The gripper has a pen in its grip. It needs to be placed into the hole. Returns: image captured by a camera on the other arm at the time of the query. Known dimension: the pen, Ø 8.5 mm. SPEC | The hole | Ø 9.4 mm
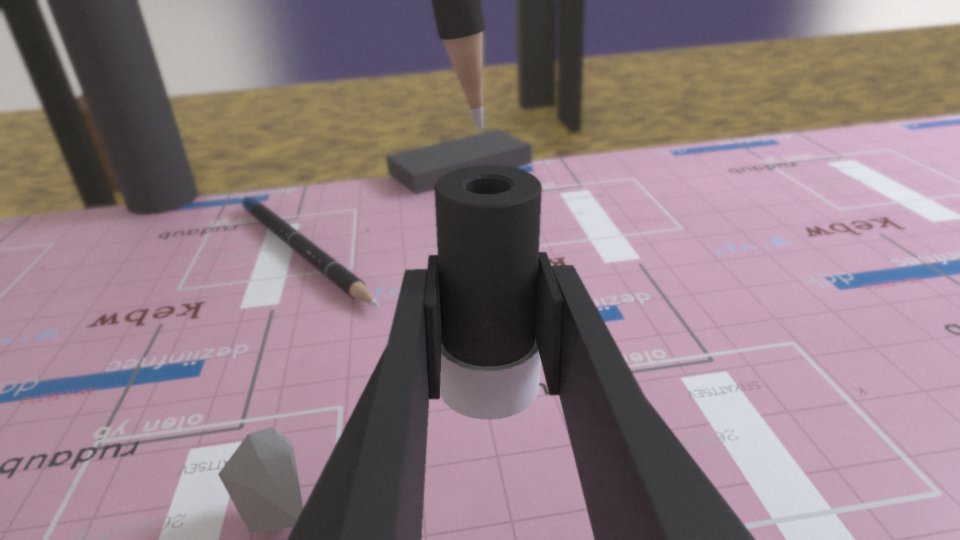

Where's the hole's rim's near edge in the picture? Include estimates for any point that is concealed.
(488, 192)
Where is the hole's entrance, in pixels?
(488, 183)
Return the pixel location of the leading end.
(480, 129)
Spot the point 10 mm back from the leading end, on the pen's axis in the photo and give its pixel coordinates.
(470, 77)
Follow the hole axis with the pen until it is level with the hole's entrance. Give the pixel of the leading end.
(481, 184)
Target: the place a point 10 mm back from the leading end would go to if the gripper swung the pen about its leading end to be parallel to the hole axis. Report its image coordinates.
(480, 76)
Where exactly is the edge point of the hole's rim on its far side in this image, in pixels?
(487, 175)
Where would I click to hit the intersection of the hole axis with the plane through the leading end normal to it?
(487, 128)
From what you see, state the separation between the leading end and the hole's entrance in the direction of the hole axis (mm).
12
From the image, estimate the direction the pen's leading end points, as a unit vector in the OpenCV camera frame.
[0.18, 0.85, 0.50]
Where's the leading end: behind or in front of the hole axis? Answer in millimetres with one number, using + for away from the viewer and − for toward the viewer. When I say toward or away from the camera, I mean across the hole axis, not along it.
0
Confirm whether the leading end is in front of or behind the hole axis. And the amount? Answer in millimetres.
0 mm
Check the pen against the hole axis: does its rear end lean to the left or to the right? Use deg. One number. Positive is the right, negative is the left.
-10.2
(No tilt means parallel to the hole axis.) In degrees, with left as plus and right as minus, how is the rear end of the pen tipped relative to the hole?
+10.2°
